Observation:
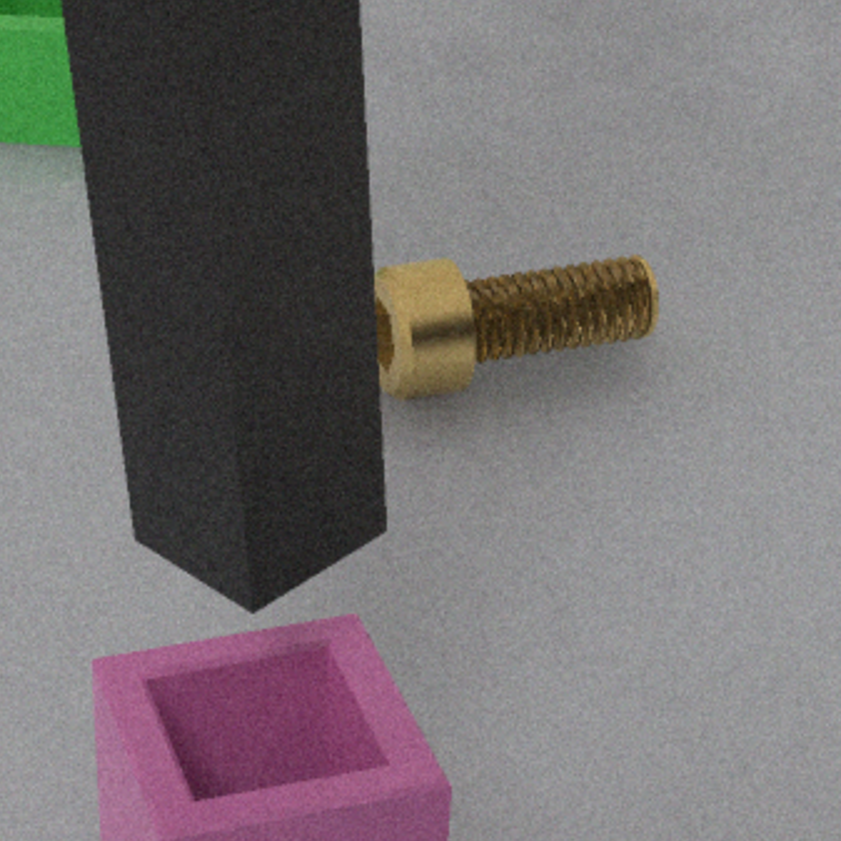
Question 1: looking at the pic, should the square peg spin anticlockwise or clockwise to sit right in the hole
clockwise
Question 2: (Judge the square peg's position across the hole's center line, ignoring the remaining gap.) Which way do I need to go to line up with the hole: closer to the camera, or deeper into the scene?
Closer to the camera.
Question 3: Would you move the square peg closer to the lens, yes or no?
Yes
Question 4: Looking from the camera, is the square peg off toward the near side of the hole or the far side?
Far side
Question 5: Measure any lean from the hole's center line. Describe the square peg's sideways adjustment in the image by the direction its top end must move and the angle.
Right, 5°
